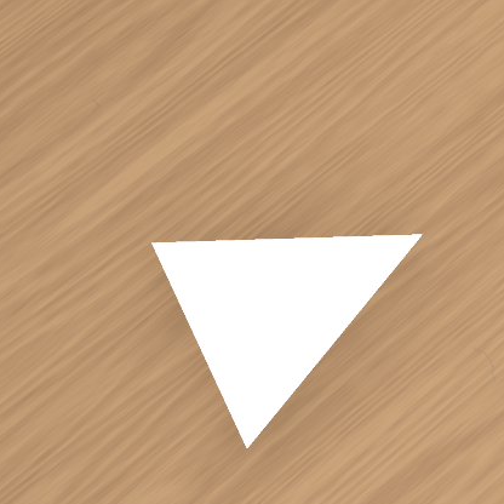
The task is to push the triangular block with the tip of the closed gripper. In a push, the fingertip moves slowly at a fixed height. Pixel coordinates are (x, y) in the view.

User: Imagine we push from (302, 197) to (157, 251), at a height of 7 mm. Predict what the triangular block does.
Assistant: It slides, and turns counterclockwise by about 10° (seen from above).
